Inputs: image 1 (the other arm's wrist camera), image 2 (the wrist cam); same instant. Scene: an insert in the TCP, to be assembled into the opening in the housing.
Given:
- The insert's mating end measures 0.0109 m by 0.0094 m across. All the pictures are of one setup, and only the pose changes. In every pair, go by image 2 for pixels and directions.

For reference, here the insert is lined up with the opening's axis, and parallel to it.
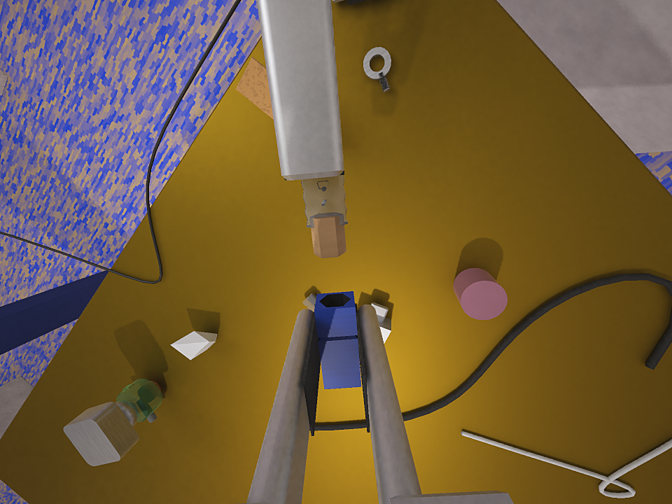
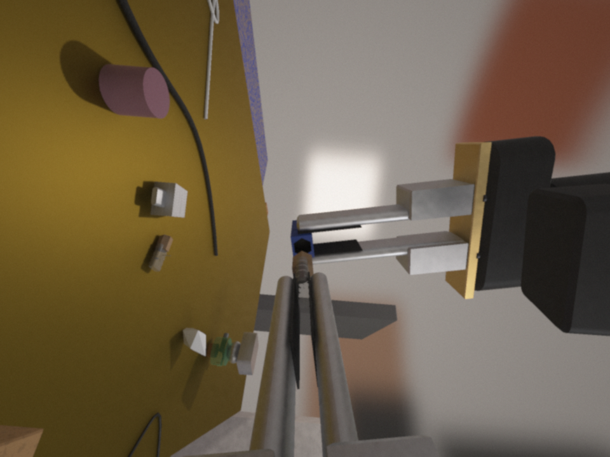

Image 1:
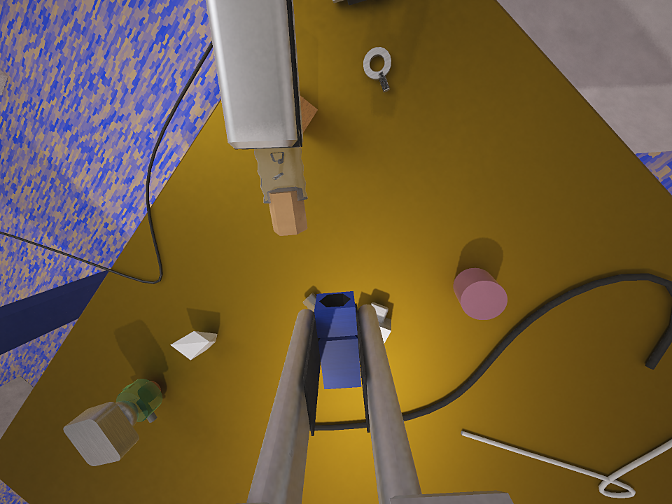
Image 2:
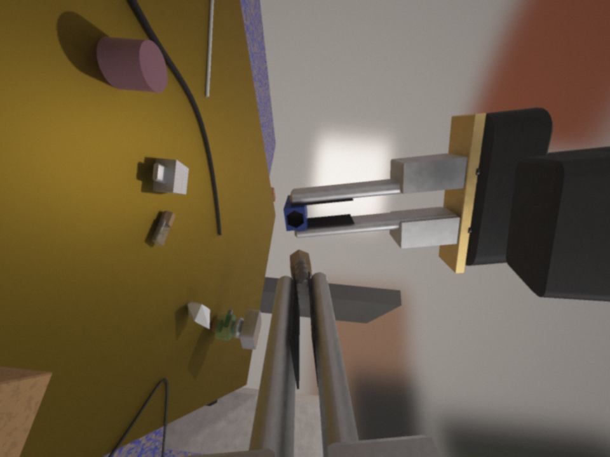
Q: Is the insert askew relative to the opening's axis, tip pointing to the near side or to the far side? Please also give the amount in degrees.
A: 1° to the far side
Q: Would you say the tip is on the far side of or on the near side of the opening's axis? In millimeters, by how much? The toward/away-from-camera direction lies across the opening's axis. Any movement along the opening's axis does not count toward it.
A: 10.8 mm to the far side
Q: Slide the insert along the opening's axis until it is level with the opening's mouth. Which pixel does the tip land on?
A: x=301, y=237
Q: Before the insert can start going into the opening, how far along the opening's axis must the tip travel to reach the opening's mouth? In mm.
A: 26.6 mm

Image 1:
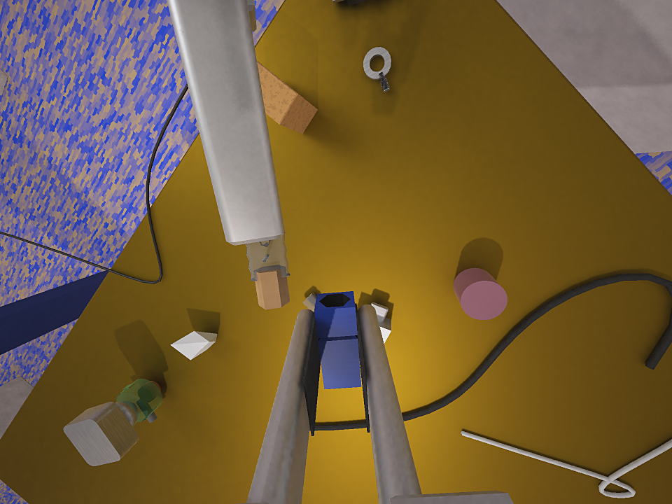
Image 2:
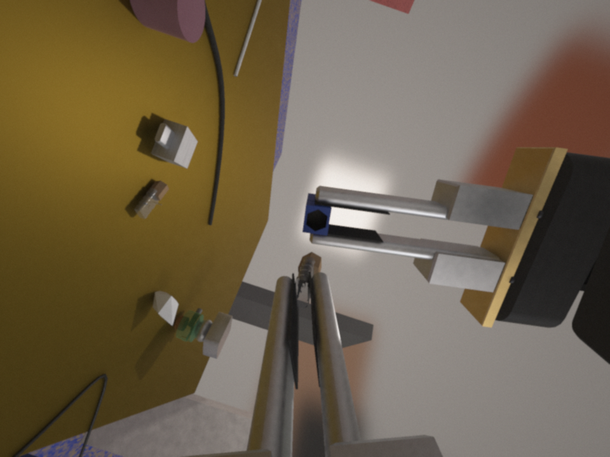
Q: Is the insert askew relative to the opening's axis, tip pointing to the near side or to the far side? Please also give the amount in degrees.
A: 0°
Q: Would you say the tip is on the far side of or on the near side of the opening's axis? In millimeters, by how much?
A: 21.2 mm to the far side
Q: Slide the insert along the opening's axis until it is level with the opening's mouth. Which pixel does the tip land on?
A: x=312, y=260
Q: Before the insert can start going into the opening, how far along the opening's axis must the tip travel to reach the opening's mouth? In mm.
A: 0.7 mm

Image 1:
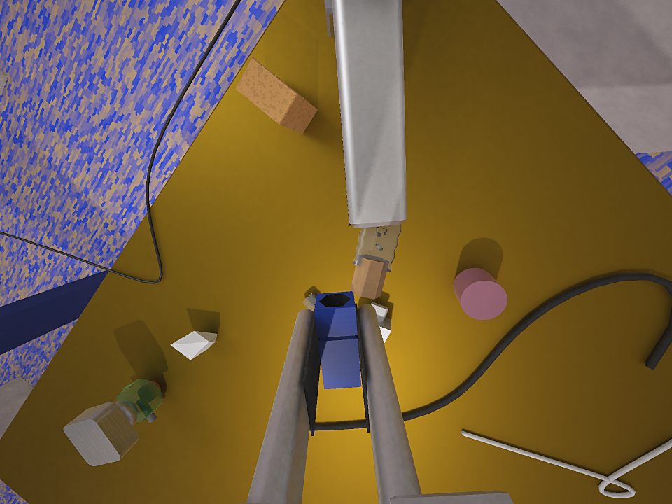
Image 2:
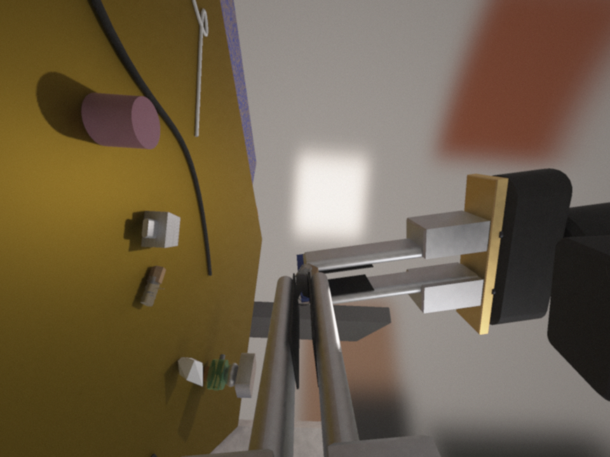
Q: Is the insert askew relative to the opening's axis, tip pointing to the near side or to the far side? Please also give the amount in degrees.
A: 17° to the far side
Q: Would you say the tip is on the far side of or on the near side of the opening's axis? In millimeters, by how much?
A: 10.8 mm to the near side
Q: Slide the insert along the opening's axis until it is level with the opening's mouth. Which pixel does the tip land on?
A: x=309, y=271
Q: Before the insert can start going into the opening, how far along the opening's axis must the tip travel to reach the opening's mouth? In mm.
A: 1.7 mm
